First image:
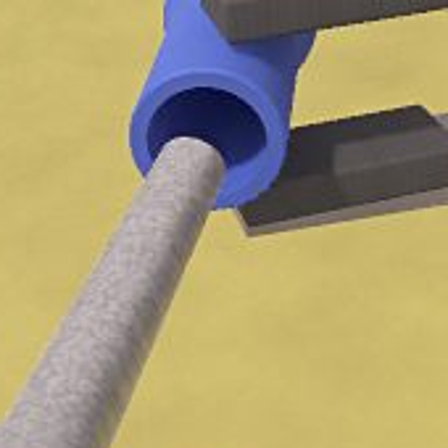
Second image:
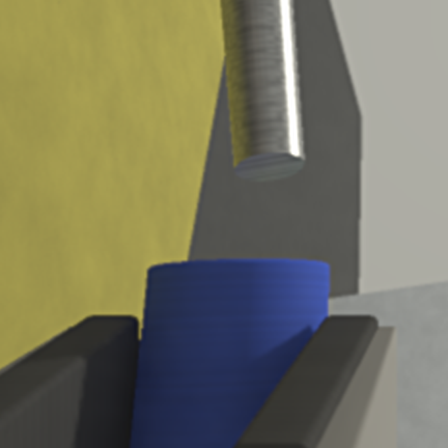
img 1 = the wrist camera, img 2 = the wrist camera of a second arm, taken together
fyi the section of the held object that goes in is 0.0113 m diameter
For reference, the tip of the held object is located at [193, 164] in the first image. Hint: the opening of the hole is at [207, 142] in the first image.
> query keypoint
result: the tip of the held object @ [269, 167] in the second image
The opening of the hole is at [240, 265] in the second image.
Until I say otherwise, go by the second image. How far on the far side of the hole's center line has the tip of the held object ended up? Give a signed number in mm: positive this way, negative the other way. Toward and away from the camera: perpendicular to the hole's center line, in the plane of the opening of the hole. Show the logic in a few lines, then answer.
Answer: The second image: tip at [269, 167], hole at [240, 265]
The first image: tip at [193, 164], hole at [207, 142]
Let g be the gap along the axis, d the offset away from the second image's camera, and s the offset to the right in the second image
s ≈ 2.9 mm
In the second image it looks 12.8 mm out along the axis: 1.0 g - 0.08 d = 12.8
In the first image it looks -1.0 mm across the axis (right is positive): -0.81 d - 0.59 s = -1.0
Solving: g = 12.7 mm, d = -0.9 mm
Answer: -0.9
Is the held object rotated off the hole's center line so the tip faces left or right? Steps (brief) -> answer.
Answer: Tip at [269, 167]
20 mm back along its center line: [259, 40]
If it were straight, that would be at [277, 25]
The difference has a component of 17.0 px left
At about 7.26 px/mm, that's 17.0 / 7.26 = 2.3 mm
Its back end leans asin(2.3 / 20) = 7° that way, so its tip points right
Answer: Right
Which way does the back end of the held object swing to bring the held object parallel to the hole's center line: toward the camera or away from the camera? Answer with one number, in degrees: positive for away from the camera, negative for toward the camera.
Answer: -15
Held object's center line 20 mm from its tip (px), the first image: [141, 267]
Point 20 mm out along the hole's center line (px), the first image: [188, 211]
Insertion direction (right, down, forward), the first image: [0.02, -0.42, 0.91]
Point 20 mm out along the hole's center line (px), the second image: [250, 115]
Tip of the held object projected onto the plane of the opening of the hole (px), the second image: [264, 265]
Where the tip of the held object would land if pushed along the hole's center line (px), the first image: [204, 123]
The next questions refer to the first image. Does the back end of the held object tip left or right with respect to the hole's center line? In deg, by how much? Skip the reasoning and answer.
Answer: Left, 8°
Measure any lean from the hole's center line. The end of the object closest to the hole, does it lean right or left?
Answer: It leans right.
